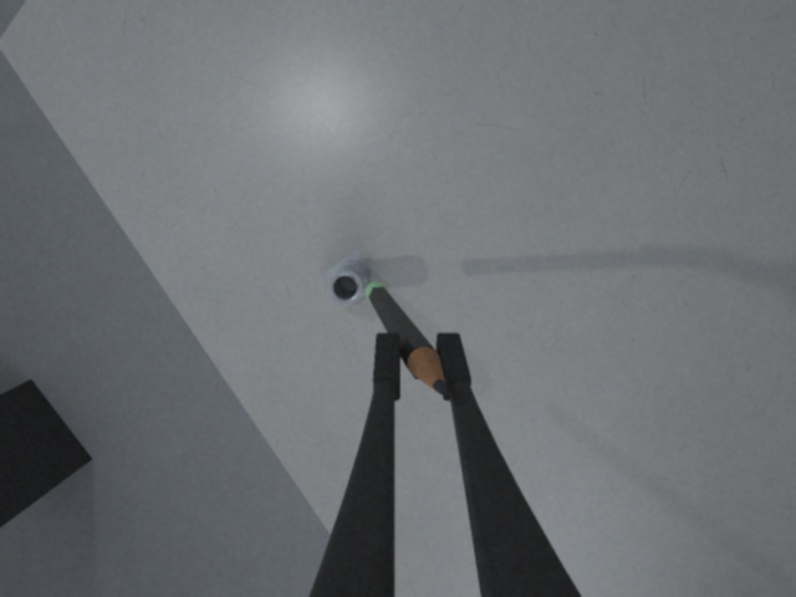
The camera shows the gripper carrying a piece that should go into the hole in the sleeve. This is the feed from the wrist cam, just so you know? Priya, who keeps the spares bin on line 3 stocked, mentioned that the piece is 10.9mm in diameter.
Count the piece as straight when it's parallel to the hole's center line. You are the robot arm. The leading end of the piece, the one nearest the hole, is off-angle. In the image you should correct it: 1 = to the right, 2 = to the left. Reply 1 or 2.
1

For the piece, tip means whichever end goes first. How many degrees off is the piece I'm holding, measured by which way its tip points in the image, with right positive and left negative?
-8.8°

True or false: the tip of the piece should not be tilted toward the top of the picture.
True

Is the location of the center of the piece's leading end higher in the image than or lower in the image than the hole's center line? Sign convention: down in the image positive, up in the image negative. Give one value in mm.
-0.9

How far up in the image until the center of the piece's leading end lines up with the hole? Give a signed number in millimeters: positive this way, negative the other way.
-0.9

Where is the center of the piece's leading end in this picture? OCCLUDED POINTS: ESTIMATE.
[375, 291]

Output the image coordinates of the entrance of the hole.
[345, 287]

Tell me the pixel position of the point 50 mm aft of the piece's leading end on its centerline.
[388, 311]

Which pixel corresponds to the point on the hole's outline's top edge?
[344, 275]

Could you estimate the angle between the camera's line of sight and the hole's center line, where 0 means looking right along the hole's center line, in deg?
9.7 deg

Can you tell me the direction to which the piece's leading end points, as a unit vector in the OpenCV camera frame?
[-0.16, -0.18, 0.97]

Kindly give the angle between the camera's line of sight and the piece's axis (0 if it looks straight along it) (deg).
11.7 deg

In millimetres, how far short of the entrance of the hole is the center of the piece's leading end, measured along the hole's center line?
Can't tell exactly when looking along the axis: about 4 to 32 mm. A side view would settle it.

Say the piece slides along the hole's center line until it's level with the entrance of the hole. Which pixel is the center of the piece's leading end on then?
[377, 286]
